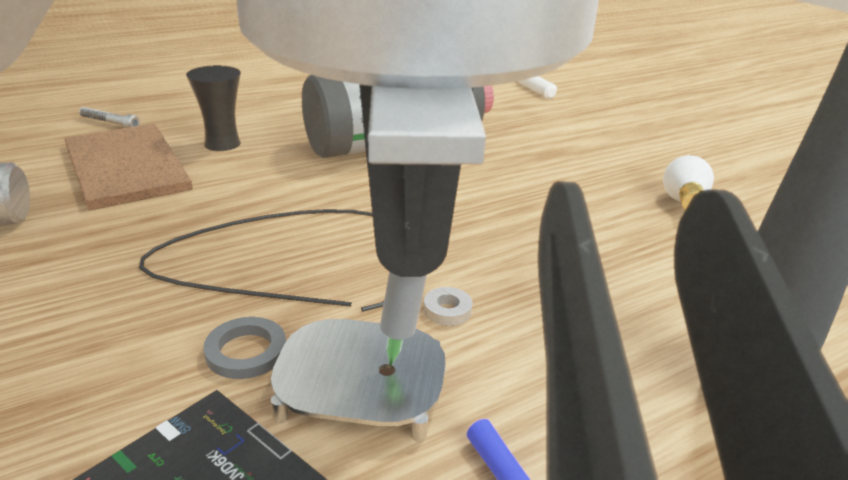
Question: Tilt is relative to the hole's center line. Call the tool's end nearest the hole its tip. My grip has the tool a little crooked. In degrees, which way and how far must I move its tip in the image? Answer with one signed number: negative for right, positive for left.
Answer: -7.2°
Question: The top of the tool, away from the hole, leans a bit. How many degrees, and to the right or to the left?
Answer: 7.2° to the right
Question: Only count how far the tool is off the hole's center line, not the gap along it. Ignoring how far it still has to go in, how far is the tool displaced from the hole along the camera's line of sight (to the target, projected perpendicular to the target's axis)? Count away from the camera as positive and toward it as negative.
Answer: +1.4 mm
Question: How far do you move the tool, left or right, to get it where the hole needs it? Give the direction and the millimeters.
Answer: 1.1 mm left
